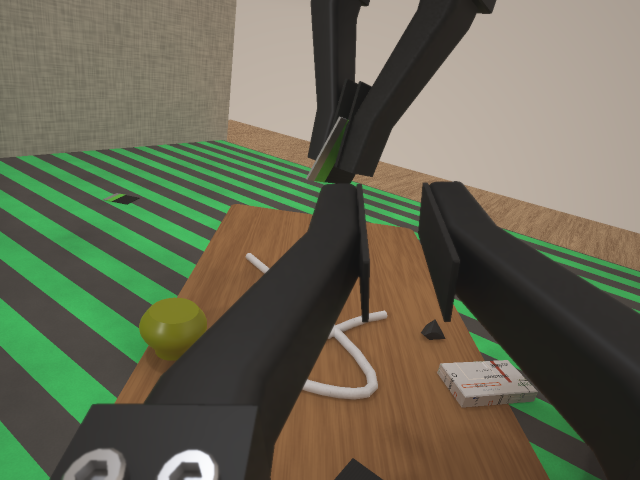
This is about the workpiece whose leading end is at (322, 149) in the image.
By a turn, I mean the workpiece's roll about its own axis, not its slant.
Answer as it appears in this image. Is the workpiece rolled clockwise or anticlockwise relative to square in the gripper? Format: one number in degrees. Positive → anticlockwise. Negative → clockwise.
-16
